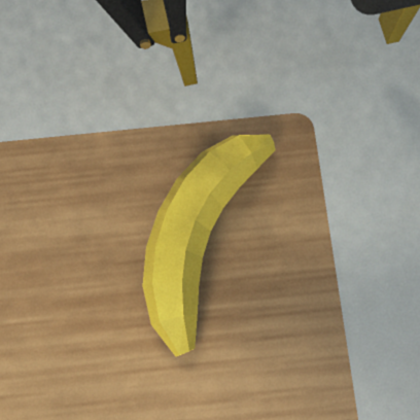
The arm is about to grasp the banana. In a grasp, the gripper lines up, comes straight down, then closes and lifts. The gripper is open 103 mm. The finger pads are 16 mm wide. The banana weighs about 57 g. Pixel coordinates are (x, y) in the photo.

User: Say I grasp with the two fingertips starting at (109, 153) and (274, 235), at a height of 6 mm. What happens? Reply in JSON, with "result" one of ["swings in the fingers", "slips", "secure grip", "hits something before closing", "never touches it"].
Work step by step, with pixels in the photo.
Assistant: Way in: clear.
The fingers overlap it by 20 mm from their tips.
Width at the pads: 30 mm
Once gripped, the pads press on it head-on.
Weight: about 57 g
Center of mass: (194, 225), 17 mm horizontally from the middle of where it's gripped
The pads can hold that.
Answer: {"result": "secure grip"}
